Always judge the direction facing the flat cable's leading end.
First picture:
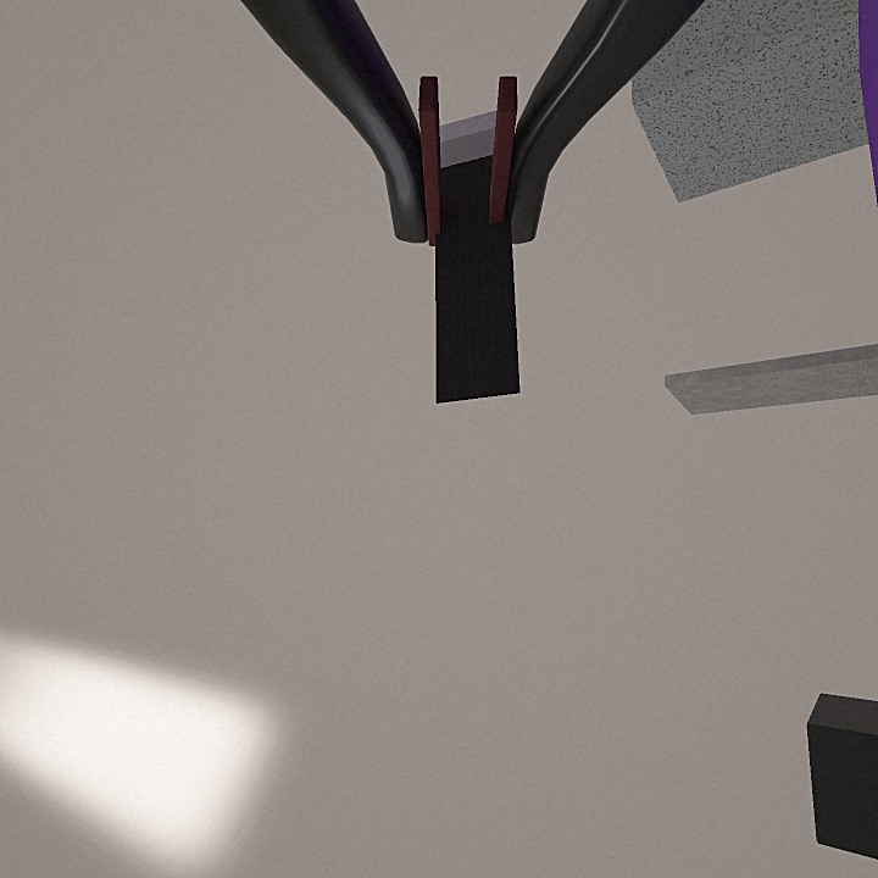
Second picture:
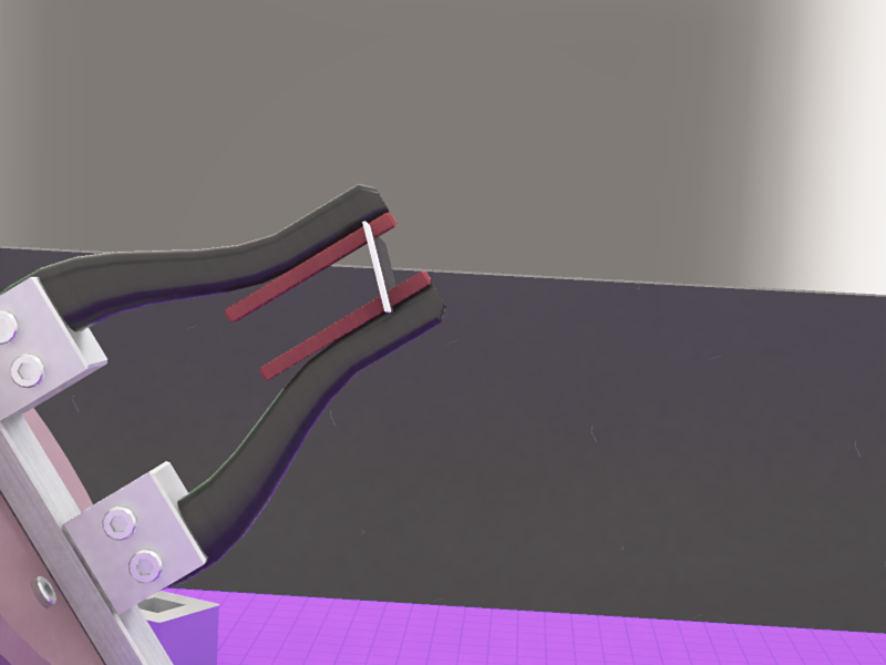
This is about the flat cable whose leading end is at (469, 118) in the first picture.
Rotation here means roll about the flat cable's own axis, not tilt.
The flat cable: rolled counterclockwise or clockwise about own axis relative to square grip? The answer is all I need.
clockwise

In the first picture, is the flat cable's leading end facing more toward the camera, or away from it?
away

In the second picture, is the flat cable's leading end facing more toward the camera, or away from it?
toward

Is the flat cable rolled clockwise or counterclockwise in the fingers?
clockwise
